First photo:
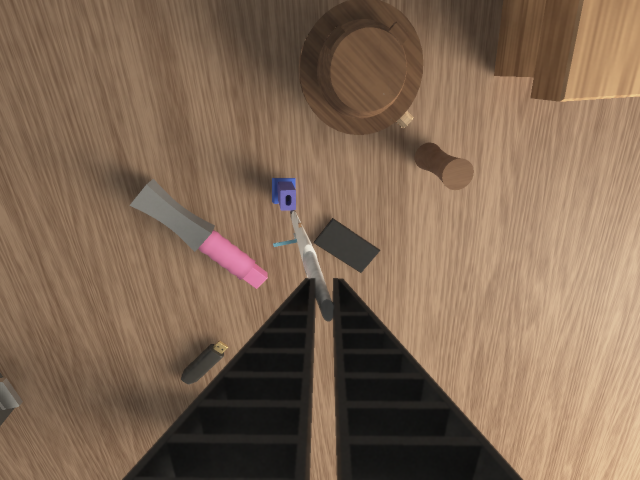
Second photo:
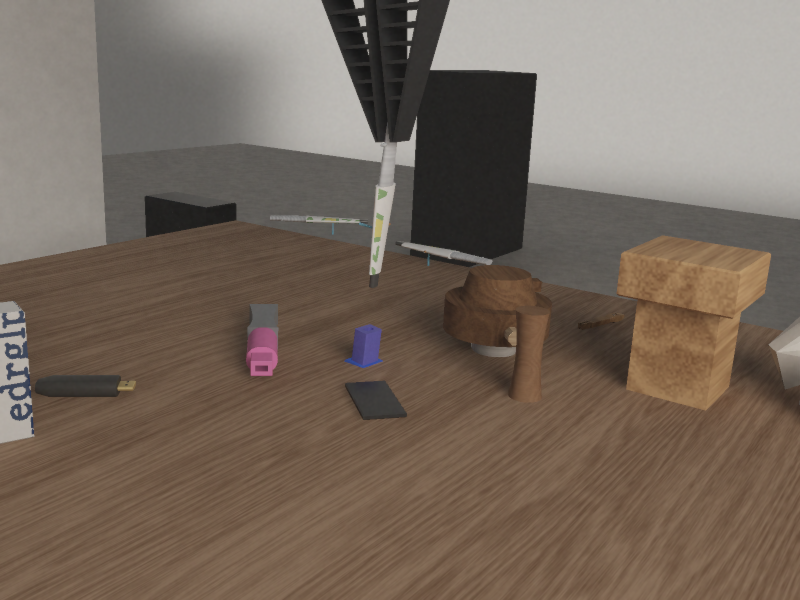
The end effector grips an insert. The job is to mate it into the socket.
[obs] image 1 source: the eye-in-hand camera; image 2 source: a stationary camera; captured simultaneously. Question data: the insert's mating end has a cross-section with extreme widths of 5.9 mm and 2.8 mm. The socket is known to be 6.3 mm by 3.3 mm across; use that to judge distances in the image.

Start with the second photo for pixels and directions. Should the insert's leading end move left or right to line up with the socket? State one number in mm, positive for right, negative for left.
0.2
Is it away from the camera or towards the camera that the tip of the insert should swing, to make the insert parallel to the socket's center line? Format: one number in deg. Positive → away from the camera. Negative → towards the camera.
0
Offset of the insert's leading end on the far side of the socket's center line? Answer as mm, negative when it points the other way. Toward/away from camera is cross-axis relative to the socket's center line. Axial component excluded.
0.1
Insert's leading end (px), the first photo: [293, 215]
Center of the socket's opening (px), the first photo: [288, 200]
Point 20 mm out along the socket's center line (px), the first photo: [292, 212]
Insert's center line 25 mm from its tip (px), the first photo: [300, 234]
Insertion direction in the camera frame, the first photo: [-0.19, -0.41, 0.89]
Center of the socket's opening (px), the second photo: [368, 329]
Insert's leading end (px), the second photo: [373, 286]
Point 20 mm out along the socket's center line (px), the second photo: [372, 292]
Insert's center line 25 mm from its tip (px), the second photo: [379, 239]
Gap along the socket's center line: 23.4 mm
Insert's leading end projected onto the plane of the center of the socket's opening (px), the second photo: [368, 329]
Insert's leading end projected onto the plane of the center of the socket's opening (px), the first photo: [287, 200]
